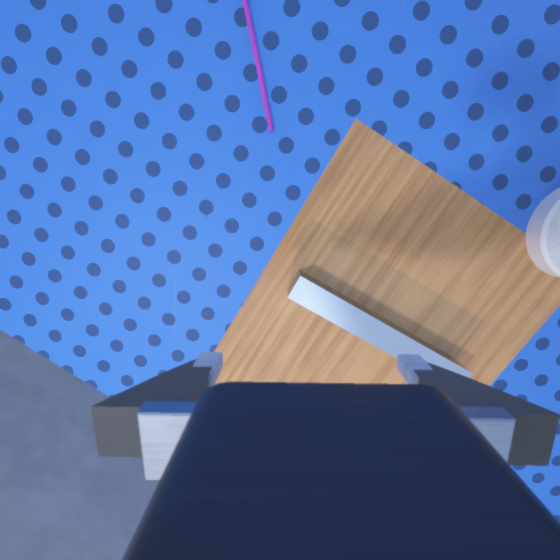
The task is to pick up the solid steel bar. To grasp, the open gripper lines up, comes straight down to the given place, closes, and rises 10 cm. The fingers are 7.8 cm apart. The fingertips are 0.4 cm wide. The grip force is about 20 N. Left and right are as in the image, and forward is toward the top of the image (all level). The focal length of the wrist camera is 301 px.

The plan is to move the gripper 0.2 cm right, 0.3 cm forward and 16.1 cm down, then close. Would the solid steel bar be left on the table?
Yes.
